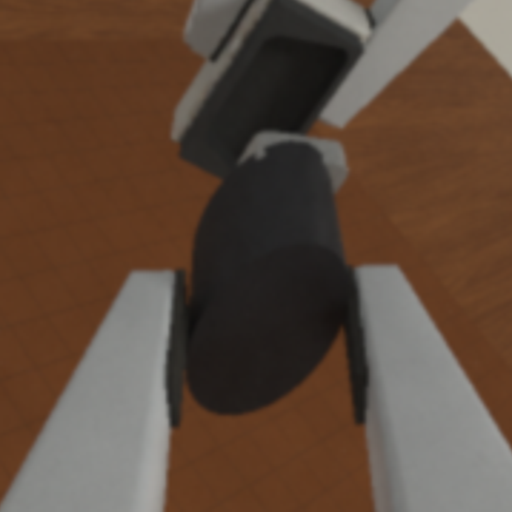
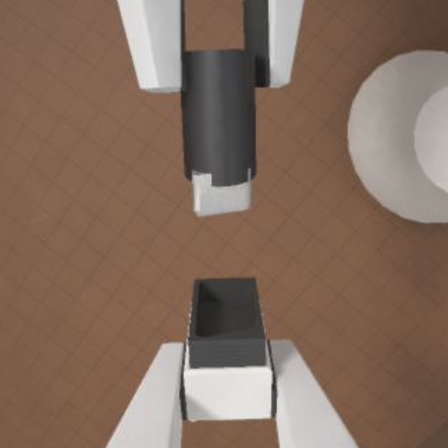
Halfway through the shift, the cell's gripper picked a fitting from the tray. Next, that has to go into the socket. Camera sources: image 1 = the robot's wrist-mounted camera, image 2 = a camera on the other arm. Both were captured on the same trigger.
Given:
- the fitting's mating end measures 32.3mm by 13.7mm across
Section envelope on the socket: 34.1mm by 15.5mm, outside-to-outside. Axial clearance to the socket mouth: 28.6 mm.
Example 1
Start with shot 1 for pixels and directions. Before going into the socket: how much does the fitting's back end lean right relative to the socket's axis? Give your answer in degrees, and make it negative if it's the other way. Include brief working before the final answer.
Leading end at (259, 201)
30 mm back along its center line: (264, 302)
If it were straight, that would be at (261, 307)
The difference has a component of 3.3 px right
At about 7.08 px/mm, that's 3.3 / 7.08 = 0.5 mm
Its back end leans asin(0.5 / 30) = 1° that way, so its leading end points left
Final answer: 1
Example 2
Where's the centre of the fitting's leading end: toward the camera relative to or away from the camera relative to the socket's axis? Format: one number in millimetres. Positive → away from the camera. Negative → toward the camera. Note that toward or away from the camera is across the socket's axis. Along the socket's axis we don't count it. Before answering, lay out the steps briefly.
Shot 1: leading end at (259, 201), socket at (269, 105)
Shot 2: leading end at (221, 197), socket at (225, 305)
Let g be the gap along the axis, d the offset away from shot 1's camera, and s the offset to the right in shot 1
s ≈ -2.3 mm
In shot 1 it looks 15.8 mm out along the axis: 0.42 g + 0.91 d + 0.01 s = 15.8
In shot 2 it looks 27.8 mm out along the axis: 0.9 g + 0.37 d - 0.24 s = 27.8
Solving: g = 28.5 mm, d = 4.2 mm
Final answer: 4.2
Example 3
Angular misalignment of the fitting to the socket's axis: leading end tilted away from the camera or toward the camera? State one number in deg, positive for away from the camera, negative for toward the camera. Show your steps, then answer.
If it were straight, the fitting would be seen about 30° from end-on
It's seen about 29° from end-on
Its back end leans 30 - 29 = 1° toward the camera, so its leading end points away from the camera
Final answer: 1
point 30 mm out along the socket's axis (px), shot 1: (272, 182)
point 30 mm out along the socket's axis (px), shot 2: (222, 196)
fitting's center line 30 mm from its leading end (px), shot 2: (217, 81)
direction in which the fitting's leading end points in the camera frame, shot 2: [0.03, 0.90, 0.44]
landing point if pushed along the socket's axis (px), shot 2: (224, 297)
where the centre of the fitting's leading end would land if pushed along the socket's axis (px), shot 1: (258, 125)
